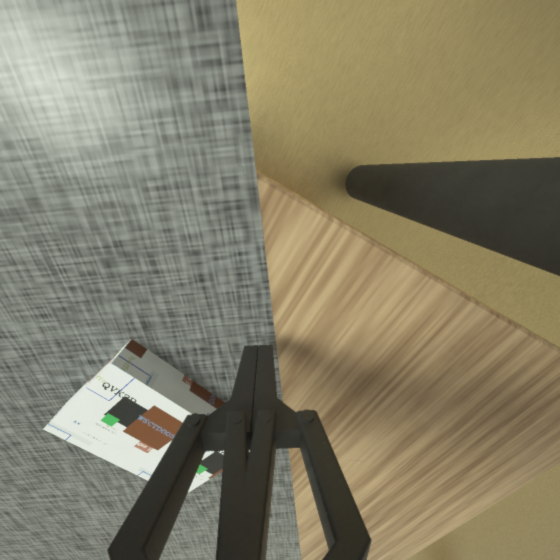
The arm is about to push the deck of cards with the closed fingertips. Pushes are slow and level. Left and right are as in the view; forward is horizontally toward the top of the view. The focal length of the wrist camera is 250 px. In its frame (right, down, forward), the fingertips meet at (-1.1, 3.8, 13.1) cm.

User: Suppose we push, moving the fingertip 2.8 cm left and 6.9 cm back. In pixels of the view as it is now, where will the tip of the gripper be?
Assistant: (218, 440)

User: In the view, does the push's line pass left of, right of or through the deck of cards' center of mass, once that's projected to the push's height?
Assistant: Right of it

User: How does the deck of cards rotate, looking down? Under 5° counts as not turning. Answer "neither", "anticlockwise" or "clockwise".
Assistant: clockwise

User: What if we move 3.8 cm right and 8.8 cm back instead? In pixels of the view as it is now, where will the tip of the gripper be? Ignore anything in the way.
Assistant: (319, 456)

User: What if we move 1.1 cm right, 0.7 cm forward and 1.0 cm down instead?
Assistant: (278, 330)
